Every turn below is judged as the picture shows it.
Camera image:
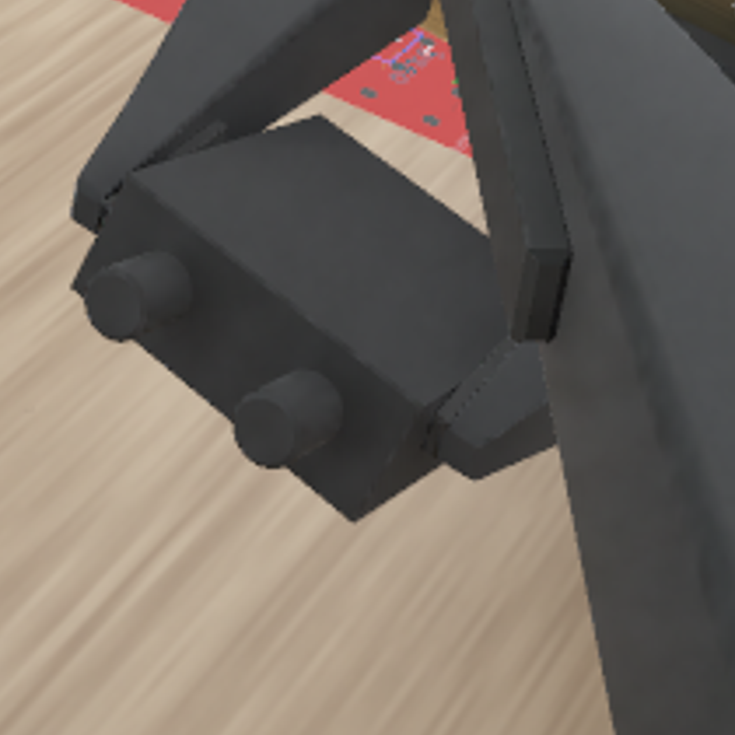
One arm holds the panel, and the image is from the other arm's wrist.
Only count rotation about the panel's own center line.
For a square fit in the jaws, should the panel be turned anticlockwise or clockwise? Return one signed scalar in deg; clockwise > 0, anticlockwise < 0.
-6
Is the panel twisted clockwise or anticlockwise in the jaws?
Clockwise
